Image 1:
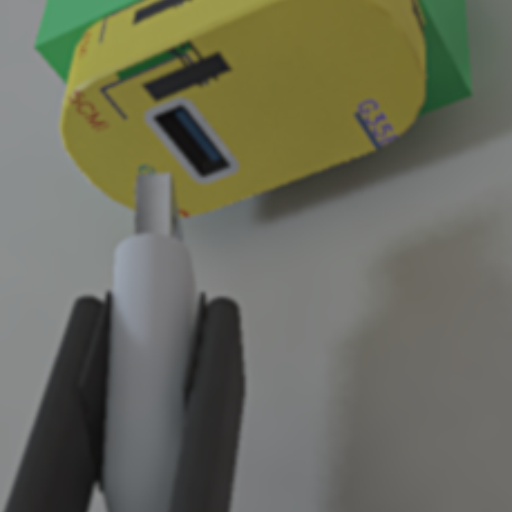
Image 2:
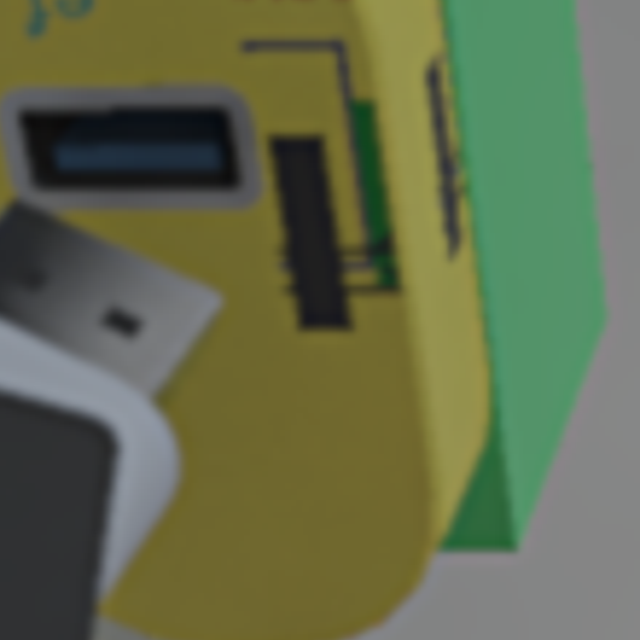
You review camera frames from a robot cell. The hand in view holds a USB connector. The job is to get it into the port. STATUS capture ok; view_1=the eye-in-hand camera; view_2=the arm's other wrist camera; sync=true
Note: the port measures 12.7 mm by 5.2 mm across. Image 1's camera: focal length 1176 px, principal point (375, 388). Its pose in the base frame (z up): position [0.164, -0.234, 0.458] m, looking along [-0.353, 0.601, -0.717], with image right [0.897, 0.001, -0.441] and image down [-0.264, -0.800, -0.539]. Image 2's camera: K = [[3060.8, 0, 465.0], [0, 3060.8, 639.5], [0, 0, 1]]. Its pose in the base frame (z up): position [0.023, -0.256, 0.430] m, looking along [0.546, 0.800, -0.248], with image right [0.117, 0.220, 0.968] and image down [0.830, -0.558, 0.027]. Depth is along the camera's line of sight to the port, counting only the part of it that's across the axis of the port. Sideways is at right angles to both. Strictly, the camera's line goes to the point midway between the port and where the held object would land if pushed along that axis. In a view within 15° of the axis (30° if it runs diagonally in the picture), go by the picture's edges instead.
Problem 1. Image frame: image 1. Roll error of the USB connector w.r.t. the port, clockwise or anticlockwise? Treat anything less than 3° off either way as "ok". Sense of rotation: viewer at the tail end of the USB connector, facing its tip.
clockwise
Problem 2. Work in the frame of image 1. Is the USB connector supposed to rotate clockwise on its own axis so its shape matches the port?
no
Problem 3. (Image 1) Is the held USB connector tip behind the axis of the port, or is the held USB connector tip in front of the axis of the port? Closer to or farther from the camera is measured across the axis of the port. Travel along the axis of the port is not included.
in front
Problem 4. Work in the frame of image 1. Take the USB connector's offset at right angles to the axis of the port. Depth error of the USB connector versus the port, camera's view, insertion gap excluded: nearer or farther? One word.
nearer
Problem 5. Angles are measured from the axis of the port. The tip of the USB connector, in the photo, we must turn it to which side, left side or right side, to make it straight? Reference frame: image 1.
right
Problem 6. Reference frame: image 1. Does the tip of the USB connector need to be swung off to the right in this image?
Yes.
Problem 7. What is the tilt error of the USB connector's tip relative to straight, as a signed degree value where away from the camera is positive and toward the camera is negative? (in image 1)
-2°
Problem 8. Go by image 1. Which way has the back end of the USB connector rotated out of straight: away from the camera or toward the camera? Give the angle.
Away from the camera, 2°
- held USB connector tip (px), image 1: (160, 205)
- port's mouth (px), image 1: (192, 142)
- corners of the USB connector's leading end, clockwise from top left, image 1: (135, 173), (171, 171), (183, 234), (149, 236)
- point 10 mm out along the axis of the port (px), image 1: (185, 192)
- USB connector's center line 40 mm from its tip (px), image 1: (153, 475)
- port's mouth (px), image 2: (130, 148)
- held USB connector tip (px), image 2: (108, 276)
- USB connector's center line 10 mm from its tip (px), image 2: (28, 379)
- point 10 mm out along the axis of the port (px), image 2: (72, 229)
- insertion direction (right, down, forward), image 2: [0.22, -0.56, 0.80]
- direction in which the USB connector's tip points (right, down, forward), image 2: [0.31, -0.59, 0.75]
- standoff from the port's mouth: 16.2 mm
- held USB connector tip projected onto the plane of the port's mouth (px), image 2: (200, 141)
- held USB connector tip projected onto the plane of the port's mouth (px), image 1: (173, 121)
